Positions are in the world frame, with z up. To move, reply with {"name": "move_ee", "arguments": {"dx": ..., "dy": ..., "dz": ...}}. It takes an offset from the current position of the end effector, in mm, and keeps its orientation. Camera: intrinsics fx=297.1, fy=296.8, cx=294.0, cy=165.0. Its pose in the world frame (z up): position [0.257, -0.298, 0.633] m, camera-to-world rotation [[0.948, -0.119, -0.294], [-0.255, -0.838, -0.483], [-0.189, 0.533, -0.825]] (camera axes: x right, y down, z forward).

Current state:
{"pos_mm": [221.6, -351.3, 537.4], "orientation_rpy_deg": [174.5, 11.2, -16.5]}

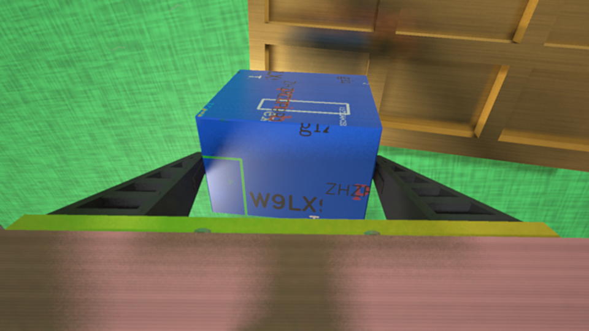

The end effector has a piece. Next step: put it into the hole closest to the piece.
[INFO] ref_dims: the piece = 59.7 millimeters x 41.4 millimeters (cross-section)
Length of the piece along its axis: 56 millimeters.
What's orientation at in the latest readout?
[174.5, 11.2, -16.5]

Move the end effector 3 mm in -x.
{"name": "move_ee", "arguments": {"dx": -3.0, "dy": 0.0, "dz": 0.0}}

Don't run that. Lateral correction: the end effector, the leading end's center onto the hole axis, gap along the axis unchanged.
{"name": "move_ee", "arguments": {"dx": 1.3, "dy": 1.4, "dz": 0.0}}
